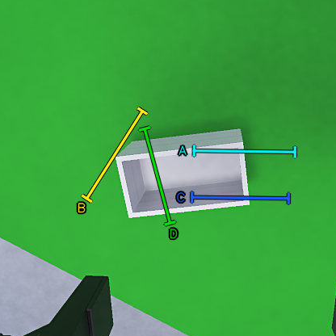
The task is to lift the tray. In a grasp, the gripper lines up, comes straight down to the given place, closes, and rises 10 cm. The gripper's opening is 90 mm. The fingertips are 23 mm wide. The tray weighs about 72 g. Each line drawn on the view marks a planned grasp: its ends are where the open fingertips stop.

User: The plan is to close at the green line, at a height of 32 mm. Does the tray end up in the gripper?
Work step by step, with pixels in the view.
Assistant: Open fingertips: (144, 128) and (170, 223)
Way in: clear.
The fingers overlap it by 24 mm from their tips.
Width at the pads: 54 mm
Once gripped, the pads press on it head-on.
Weight: about 72 g
Center of mass: (187, 169), 27 mm horizontally from the middle of where it's gripped
The pads can hold that.
Answer: Yes
